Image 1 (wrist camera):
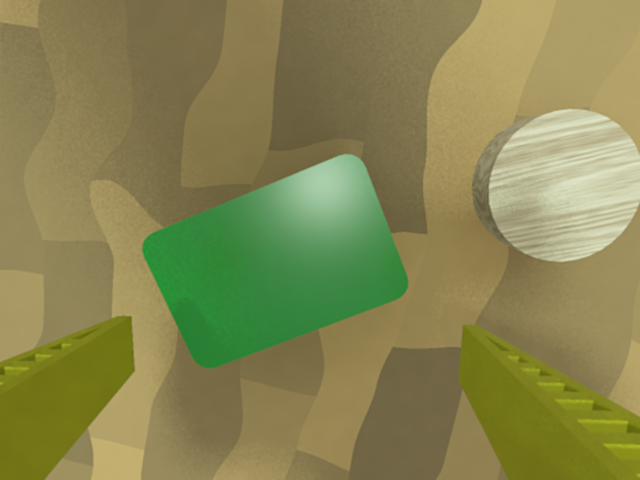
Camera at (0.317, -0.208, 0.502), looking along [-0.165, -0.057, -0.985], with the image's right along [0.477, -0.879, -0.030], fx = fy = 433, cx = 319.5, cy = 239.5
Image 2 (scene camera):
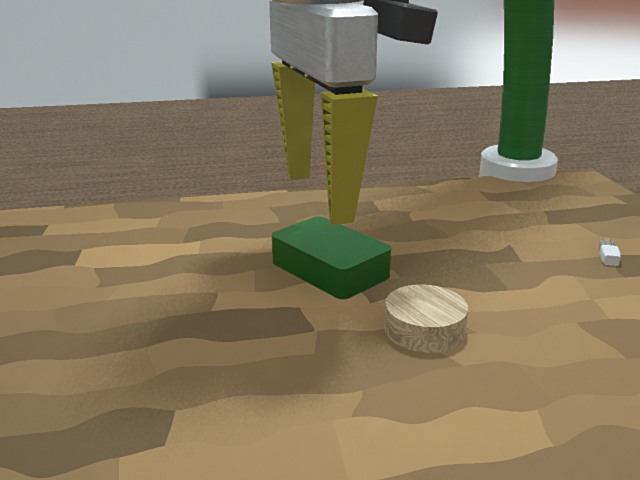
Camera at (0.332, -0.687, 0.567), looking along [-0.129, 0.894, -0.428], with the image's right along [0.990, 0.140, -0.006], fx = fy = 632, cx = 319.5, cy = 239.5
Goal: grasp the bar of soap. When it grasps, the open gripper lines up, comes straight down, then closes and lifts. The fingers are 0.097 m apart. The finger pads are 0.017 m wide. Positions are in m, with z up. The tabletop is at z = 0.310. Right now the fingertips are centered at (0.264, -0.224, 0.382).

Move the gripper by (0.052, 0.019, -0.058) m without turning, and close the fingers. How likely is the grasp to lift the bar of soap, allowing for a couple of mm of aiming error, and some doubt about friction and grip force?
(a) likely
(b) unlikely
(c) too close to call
b
